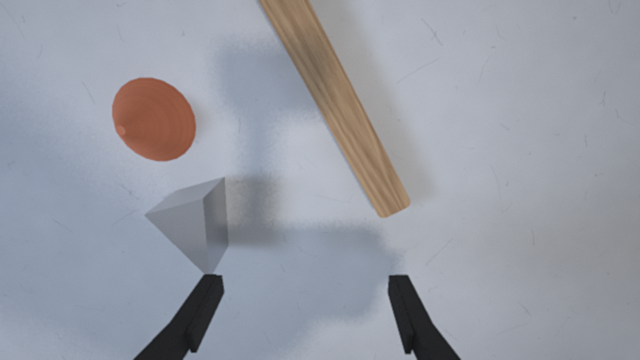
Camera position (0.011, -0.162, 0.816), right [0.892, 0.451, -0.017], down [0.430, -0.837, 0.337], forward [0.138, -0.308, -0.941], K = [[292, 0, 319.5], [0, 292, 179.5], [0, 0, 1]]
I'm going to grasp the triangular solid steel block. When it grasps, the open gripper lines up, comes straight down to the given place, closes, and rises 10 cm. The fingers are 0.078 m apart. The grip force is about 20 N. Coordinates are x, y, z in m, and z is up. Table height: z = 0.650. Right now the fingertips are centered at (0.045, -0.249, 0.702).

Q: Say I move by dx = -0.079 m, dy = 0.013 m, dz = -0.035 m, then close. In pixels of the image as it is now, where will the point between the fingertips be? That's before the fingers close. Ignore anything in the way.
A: (188, 165)

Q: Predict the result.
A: The fingers miss it, and close on air.

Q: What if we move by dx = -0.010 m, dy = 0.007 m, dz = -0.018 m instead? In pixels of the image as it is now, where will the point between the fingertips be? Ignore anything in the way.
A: (295, 242)

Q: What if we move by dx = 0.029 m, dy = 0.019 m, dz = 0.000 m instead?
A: (378, 276)

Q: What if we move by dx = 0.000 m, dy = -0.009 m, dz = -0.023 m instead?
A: (301, 267)
